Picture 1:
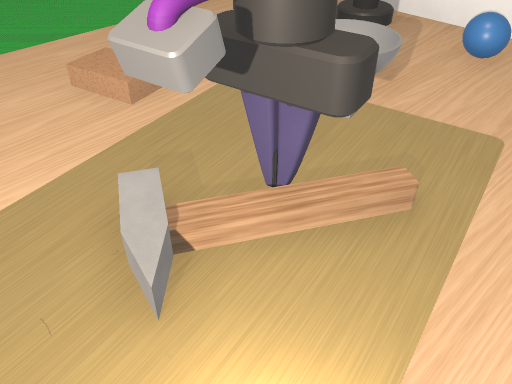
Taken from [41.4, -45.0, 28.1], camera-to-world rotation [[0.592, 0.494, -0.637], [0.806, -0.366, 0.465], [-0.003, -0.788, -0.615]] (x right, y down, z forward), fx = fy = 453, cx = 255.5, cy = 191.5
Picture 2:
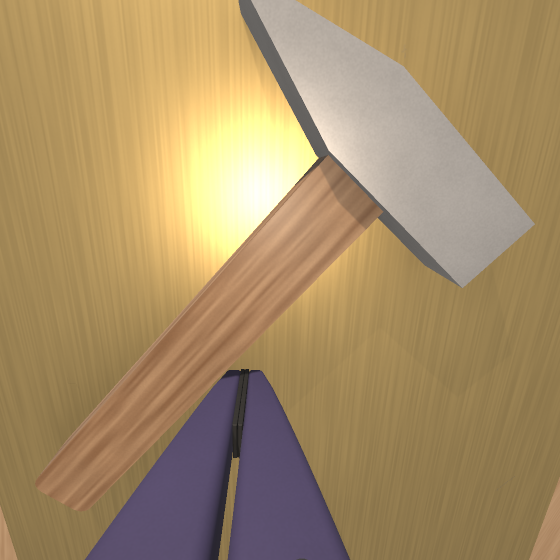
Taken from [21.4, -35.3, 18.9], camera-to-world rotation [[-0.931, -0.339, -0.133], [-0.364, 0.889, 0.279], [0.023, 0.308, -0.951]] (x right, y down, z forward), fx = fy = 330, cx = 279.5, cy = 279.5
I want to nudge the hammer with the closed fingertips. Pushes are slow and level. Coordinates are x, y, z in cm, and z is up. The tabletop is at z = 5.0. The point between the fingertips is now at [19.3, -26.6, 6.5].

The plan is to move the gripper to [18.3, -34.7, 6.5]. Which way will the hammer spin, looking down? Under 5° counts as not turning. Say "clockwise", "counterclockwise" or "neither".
clockwise

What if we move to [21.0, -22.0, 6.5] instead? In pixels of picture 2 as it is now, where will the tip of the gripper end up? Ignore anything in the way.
[179, 450]

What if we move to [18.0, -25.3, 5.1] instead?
[263, 396]

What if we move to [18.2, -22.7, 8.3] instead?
[236, 491]
